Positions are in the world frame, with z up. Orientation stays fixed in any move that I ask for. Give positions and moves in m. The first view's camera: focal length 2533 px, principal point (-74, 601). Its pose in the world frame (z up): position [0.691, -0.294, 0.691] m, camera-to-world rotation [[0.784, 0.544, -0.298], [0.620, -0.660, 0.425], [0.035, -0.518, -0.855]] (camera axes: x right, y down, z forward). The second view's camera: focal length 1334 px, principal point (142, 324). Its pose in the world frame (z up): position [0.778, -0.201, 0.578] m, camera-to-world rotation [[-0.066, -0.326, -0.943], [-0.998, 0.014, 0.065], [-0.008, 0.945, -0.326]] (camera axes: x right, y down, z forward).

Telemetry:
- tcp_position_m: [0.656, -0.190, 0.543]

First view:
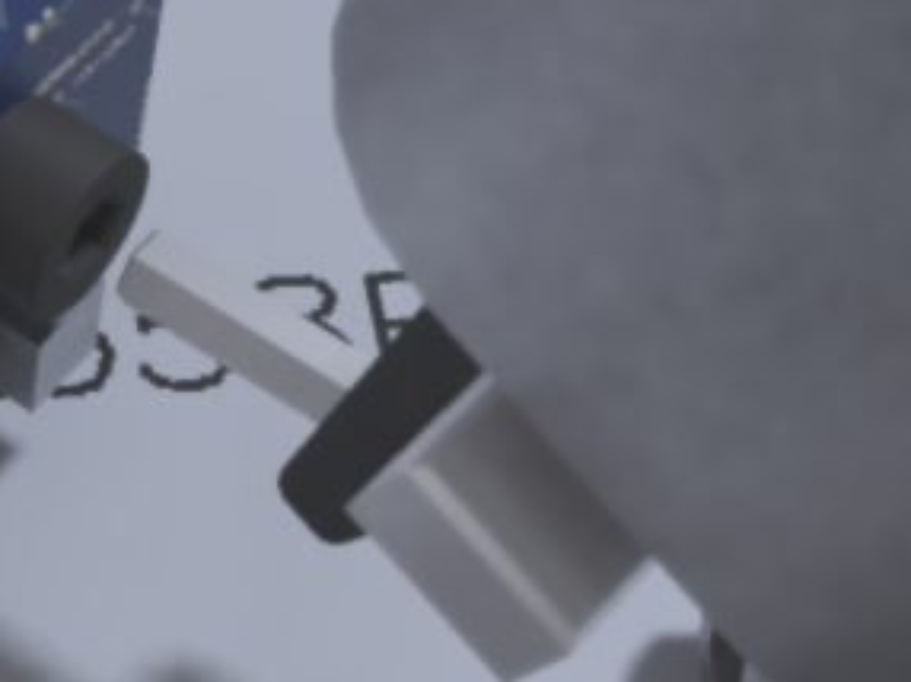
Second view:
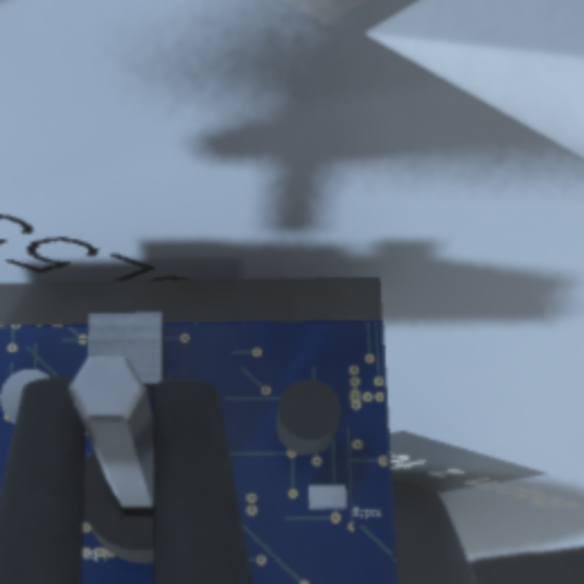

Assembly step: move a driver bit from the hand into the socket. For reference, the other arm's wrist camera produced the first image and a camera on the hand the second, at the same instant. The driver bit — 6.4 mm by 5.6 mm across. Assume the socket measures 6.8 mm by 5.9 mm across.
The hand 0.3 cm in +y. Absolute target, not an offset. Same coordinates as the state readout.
[0.656, -0.187, 0.543]
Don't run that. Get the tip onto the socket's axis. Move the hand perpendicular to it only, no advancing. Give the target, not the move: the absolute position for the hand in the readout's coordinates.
[0.656, -0.190, 0.543]
